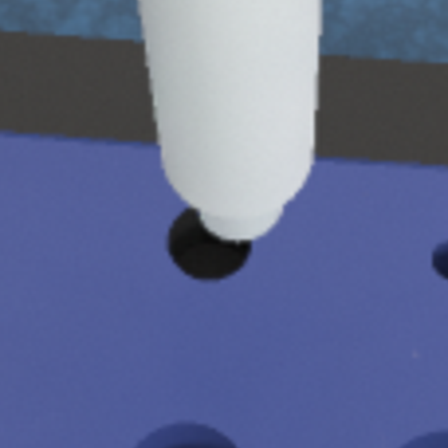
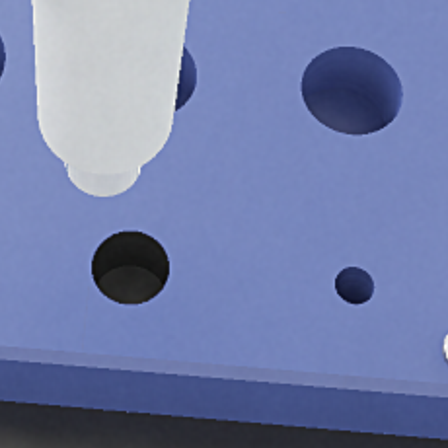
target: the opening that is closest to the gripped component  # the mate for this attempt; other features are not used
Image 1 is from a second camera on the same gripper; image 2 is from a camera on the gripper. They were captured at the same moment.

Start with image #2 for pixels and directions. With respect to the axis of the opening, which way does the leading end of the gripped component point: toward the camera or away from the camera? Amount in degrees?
0 degrees
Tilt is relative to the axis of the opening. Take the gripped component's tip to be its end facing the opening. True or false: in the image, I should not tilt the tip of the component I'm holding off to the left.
True
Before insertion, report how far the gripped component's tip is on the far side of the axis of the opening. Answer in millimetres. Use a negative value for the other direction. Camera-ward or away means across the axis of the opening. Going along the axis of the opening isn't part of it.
4.8
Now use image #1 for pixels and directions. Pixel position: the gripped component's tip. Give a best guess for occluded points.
(239, 202)
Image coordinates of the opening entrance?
(209, 240)
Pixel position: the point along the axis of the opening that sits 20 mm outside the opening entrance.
(208, 166)
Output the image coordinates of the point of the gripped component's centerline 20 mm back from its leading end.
(235, 113)
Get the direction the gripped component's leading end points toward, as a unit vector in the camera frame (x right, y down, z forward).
[0.03, 0.53, 0.85]
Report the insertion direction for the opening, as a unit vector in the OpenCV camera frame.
[0.00, 0.54, 0.84]
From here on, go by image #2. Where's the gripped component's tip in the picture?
(103, 163)
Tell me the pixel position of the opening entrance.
(130, 267)
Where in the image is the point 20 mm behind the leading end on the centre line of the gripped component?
(107, 79)
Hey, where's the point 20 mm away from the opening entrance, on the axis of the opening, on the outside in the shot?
(132, 204)
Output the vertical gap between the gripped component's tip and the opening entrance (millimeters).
21.1
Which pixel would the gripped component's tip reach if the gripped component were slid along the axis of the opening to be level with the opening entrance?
(104, 233)
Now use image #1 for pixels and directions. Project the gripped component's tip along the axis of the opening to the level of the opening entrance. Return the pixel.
(238, 278)
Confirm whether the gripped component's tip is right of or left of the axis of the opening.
right
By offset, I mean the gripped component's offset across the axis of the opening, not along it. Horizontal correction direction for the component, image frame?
left
